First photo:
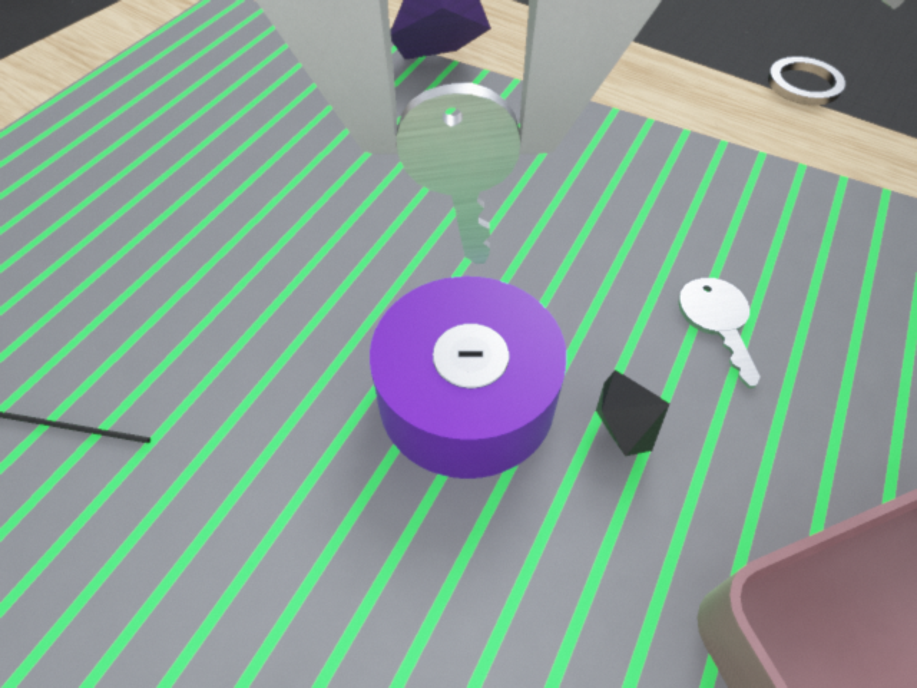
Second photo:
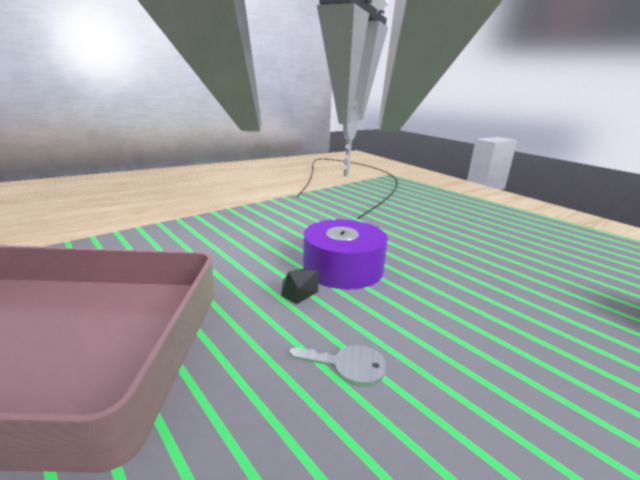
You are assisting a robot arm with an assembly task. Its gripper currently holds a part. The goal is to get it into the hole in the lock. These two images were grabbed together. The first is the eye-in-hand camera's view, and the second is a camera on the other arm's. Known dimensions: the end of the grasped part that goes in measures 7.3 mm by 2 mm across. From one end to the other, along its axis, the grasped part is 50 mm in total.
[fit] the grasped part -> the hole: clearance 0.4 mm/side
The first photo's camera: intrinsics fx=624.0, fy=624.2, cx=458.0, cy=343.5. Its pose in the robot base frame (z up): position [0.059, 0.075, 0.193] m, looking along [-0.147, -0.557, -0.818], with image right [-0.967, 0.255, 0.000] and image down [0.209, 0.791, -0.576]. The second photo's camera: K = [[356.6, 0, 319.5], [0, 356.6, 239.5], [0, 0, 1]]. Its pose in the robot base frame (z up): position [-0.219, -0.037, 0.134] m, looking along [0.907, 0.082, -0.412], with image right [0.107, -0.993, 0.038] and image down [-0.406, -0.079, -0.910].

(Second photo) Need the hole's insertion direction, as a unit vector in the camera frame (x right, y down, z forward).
[-0.04, 0.91, 0.41]

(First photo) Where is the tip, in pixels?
(480, 260)

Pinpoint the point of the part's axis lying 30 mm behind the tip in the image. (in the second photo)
(349, 131)

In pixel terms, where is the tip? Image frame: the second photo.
(345, 176)

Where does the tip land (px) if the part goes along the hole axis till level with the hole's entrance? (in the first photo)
(476, 354)

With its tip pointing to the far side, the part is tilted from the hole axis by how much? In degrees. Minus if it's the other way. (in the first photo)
1

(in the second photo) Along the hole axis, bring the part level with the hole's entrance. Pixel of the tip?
(341, 233)

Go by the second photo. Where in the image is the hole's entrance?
(342, 232)

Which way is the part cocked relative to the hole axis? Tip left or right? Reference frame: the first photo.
Right

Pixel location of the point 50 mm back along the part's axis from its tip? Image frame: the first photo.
(448, 90)

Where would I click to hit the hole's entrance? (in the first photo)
(470, 354)

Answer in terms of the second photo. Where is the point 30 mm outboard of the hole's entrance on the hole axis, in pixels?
(345, 194)

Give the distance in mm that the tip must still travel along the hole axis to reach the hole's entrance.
43 mm

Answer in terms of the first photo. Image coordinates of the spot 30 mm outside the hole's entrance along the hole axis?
(472, 293)

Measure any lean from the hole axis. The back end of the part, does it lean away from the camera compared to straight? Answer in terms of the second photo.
Yes
